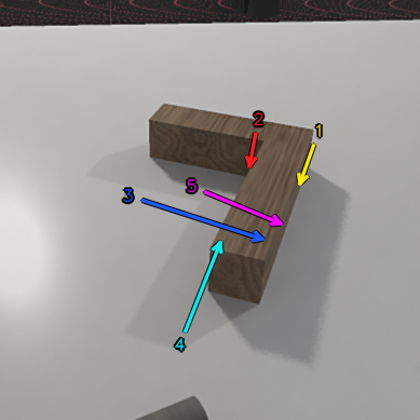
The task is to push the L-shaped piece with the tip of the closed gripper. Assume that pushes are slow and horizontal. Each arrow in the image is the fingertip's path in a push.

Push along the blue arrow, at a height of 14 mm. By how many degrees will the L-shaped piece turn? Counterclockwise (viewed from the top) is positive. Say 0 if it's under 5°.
19
